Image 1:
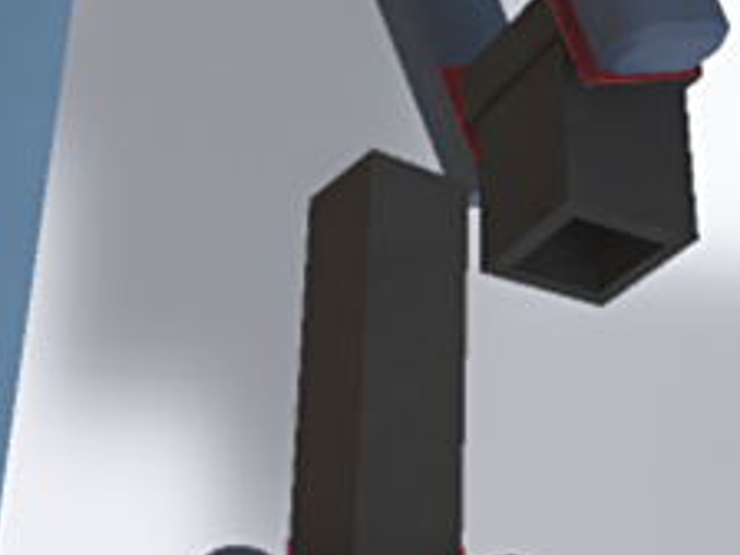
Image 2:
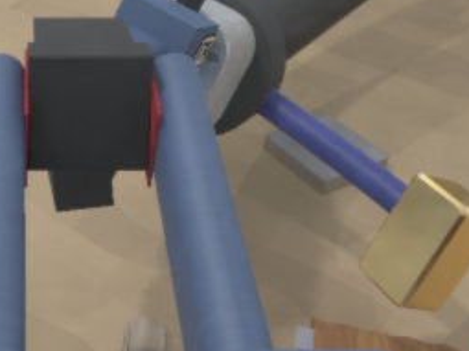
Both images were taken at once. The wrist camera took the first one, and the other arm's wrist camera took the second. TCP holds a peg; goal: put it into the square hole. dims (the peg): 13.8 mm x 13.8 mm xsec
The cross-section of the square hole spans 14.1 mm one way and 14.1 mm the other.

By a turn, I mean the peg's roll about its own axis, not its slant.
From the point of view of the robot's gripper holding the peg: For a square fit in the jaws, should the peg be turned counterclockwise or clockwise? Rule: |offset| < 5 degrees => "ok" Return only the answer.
Counterclockwise
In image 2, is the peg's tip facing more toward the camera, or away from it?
Toward
